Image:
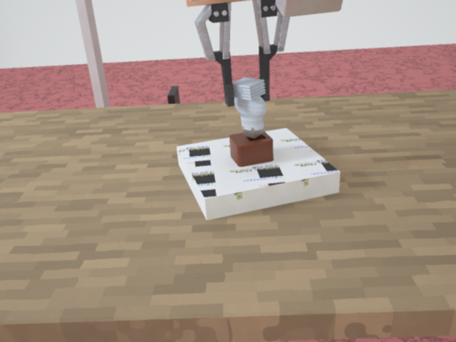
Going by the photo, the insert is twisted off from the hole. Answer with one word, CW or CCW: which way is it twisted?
CCW
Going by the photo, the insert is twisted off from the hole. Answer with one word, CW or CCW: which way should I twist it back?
CW
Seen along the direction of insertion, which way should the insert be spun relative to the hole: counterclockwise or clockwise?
It should be spun clockwise.
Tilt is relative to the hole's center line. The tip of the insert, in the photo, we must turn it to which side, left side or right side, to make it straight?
left
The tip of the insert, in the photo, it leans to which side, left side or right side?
right
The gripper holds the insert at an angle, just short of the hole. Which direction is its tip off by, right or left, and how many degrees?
Right, 5 degrees
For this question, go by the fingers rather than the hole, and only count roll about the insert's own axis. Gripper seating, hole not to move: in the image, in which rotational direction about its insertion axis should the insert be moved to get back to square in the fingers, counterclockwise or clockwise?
Clockwise
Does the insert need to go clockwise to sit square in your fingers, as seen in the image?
Yes
